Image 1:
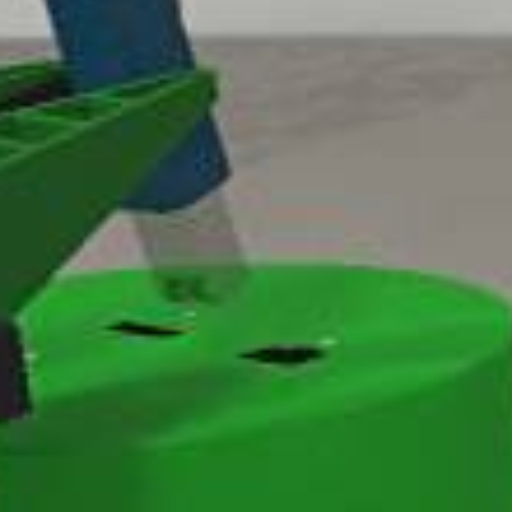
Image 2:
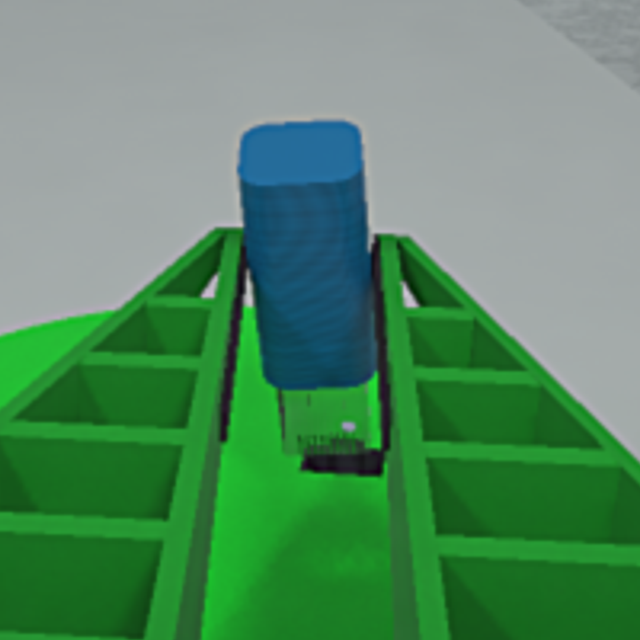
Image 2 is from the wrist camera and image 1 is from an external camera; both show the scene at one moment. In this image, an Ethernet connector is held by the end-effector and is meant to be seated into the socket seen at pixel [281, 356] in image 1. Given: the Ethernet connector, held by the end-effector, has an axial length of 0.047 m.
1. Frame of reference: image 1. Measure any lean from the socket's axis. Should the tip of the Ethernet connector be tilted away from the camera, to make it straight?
No
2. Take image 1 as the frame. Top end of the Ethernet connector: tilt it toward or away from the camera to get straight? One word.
away
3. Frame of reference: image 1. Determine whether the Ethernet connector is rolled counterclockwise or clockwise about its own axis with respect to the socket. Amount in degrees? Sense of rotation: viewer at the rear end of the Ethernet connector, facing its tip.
7° counterclockwise
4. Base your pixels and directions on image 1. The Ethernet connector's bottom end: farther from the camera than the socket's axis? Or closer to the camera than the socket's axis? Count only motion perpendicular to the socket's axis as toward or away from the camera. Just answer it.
Closer
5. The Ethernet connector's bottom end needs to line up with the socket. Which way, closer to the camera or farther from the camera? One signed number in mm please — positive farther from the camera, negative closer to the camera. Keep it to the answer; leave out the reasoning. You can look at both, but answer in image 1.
6.5
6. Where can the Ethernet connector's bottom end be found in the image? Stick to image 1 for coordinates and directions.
(205, 292)
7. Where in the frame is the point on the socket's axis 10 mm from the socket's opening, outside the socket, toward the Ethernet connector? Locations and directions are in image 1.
(275, 285)
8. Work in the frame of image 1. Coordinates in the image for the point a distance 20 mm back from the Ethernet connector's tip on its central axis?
(161, 159)
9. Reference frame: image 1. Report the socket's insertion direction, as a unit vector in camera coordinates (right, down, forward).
[0.12, 0.97, 0.22]
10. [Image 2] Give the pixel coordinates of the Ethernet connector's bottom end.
(327, 436)
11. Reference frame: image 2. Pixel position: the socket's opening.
(343, 460)
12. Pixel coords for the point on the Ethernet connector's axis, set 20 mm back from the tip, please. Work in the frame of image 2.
(316, 325)
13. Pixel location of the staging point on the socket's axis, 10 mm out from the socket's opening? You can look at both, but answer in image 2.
(341, 400)
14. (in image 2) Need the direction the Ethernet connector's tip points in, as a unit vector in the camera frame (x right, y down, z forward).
[0.10, 0.86, 0.50]
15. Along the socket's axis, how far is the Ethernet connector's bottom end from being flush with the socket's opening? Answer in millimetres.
11.2 mm
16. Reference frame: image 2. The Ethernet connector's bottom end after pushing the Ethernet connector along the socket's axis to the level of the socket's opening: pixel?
(329, 508)
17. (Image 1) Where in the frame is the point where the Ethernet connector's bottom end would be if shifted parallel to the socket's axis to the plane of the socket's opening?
(213, 372)
